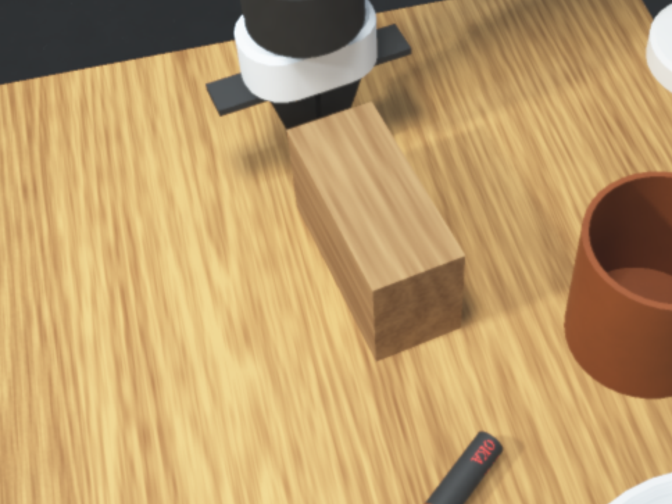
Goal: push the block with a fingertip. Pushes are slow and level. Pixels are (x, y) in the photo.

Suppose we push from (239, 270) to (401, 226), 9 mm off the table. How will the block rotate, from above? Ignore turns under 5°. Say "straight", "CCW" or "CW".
CW

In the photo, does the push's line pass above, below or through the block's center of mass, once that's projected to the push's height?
Above it

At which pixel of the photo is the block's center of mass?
(373, 229)

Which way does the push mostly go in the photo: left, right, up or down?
right
